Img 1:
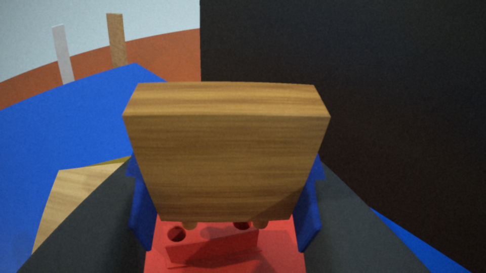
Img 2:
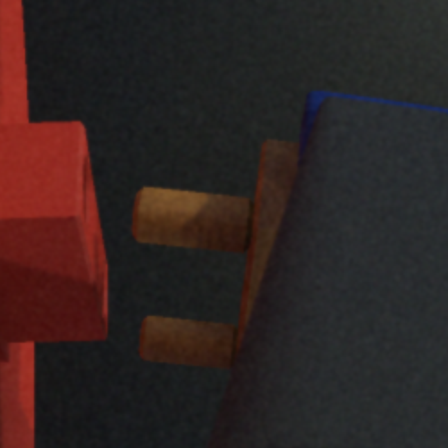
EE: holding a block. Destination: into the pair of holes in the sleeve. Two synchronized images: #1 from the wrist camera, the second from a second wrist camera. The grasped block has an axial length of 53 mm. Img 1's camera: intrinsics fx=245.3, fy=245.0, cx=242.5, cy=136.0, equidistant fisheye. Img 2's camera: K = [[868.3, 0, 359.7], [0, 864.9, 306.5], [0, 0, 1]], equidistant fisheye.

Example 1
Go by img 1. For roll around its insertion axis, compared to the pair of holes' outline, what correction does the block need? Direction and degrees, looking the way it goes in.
Counterclockwise 12°
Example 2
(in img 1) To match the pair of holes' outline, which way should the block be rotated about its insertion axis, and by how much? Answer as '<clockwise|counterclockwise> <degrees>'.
counterclockwise 12
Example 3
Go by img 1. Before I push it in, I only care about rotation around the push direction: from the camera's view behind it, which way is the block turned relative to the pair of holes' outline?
Clockwise
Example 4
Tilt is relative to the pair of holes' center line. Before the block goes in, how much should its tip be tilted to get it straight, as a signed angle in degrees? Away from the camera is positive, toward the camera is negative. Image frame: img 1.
-9°
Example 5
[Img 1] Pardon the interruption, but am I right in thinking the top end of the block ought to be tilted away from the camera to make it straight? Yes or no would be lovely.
Yes
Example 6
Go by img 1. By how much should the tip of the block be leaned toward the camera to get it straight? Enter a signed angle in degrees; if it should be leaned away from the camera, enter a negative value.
9°
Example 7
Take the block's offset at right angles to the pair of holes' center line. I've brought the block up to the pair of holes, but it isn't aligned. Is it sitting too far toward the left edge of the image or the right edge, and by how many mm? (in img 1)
The right edge, 5.4 mm
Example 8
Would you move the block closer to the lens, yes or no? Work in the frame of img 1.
No
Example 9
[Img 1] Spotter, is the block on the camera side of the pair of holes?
Yes
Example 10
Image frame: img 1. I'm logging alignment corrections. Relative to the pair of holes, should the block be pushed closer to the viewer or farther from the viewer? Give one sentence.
It should be pushed farther from the viewer.
